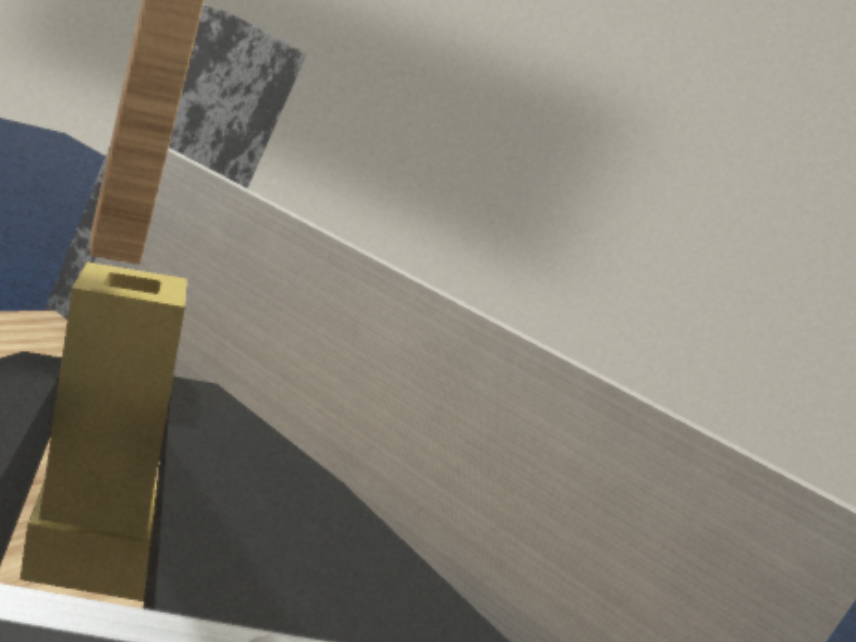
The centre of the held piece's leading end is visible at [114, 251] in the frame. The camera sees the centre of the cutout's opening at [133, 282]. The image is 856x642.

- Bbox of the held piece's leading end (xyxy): [89, 237, 140, 265]
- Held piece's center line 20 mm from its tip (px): [143, 123]
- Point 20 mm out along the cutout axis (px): [152, 156]
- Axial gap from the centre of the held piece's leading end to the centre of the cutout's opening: 5 mm
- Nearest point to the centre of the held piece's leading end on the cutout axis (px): [138, 249]
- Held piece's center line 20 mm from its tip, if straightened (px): [134, 118]
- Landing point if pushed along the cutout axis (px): [109, 285]
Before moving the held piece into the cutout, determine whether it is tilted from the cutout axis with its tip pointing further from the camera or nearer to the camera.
Further
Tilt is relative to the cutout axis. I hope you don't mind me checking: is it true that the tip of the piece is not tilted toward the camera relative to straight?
Yes
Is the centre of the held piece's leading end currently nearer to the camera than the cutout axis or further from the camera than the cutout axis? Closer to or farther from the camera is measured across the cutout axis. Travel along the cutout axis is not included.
Nearer
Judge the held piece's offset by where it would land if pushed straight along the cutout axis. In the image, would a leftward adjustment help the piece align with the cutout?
No
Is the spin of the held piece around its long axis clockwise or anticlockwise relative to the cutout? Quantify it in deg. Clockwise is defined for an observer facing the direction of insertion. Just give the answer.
Anticlockwise, 10°
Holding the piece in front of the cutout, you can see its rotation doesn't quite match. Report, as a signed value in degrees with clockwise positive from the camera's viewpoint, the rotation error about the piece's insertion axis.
-10 degrees
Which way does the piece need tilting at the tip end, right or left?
Right
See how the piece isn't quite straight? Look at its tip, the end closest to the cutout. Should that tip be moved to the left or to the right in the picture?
Right
